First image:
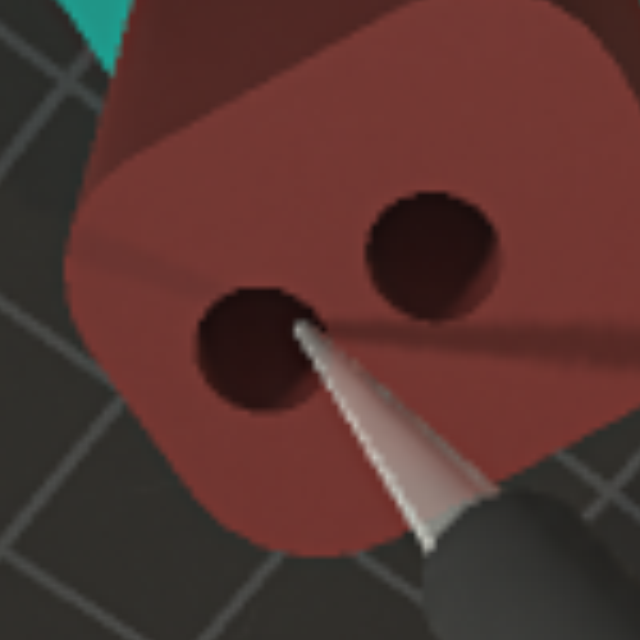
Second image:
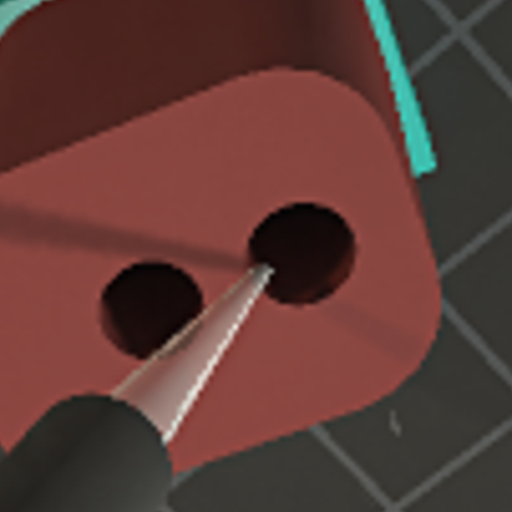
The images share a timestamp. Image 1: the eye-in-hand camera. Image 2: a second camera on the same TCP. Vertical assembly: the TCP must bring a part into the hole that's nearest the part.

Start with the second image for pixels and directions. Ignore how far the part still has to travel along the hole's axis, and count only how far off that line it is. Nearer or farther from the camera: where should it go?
nearer
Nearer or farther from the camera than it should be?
farther
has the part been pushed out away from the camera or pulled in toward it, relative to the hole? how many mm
pushed out away from the camera, 1.0 mm
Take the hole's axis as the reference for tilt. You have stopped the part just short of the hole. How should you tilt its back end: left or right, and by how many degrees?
Right, 16°
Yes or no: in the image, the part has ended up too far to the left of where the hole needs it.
Yes
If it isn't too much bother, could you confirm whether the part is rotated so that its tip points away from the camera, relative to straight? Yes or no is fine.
Yes
